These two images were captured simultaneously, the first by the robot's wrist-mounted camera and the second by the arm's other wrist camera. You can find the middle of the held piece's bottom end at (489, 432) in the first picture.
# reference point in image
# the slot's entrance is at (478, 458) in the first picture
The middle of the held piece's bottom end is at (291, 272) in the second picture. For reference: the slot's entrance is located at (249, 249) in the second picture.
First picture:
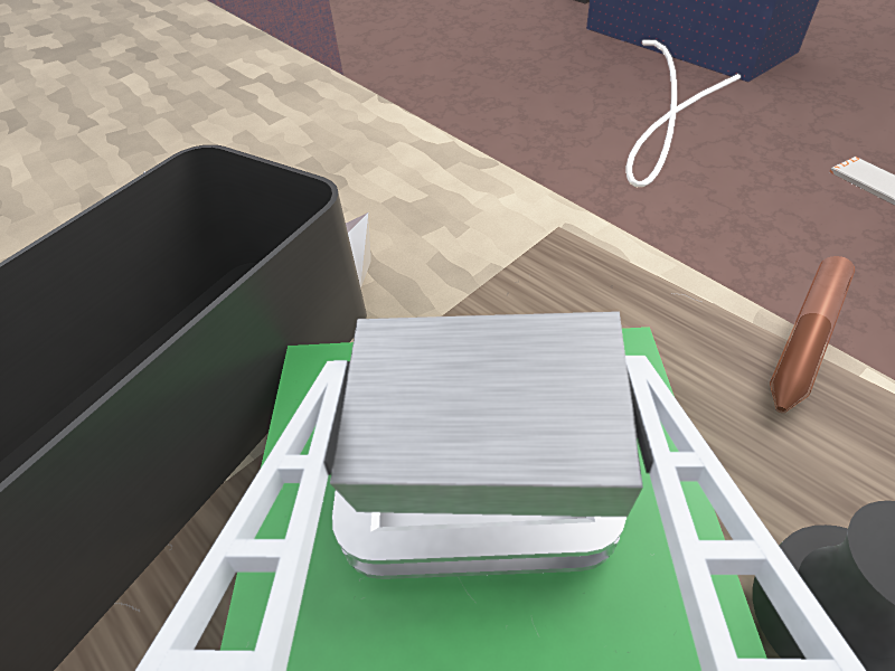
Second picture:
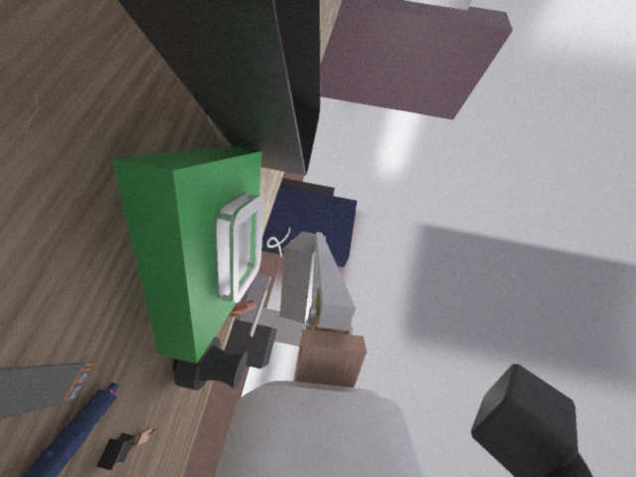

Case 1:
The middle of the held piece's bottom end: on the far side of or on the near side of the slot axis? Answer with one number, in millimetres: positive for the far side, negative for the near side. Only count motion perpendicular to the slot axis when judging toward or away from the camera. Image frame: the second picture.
-13.0
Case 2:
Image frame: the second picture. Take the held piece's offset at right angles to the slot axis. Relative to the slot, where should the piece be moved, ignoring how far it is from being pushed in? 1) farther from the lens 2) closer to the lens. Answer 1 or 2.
1
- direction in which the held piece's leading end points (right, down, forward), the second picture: [-0.96, -0.19, 0.21]
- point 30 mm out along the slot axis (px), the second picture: (282, 256)
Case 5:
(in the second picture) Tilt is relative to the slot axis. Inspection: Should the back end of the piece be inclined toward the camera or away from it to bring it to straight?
The back end should be inclined 10° away from the camera.
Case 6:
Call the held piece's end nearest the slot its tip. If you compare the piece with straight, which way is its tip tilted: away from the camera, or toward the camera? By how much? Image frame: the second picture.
Away from the camera, 10 degrees
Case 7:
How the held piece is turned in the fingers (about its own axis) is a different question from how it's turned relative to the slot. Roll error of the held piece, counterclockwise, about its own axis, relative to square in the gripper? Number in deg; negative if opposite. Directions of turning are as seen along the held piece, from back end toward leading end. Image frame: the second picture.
-2
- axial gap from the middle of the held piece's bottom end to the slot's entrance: 42.6 mm
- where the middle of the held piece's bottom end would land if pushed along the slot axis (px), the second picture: (241, 261)
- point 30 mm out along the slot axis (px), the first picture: (476, 403)
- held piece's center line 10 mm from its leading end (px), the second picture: (302, 274)
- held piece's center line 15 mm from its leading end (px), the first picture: (484, 404)
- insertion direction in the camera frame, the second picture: [-0.98, -0.19, 0.04]
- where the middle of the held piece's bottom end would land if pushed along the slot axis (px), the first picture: (489, 509)
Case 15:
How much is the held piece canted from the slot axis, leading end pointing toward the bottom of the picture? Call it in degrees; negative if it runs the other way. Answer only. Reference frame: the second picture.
-1
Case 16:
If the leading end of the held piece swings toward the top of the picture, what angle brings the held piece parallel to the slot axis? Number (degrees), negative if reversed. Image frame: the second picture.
-1
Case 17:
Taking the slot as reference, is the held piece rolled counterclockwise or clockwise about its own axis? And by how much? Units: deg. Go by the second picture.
clockwise, 5°
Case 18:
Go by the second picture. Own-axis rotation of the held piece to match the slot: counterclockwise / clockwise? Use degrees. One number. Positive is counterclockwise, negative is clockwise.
5
